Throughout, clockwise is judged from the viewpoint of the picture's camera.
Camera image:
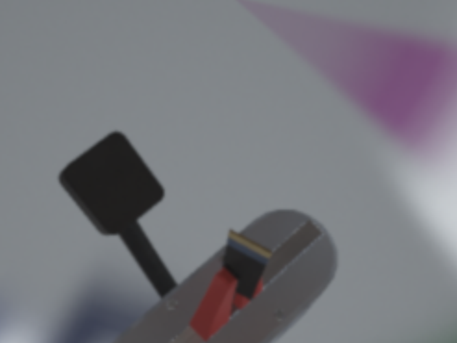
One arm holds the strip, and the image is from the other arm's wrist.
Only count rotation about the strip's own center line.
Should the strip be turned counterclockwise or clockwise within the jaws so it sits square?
Clockwise
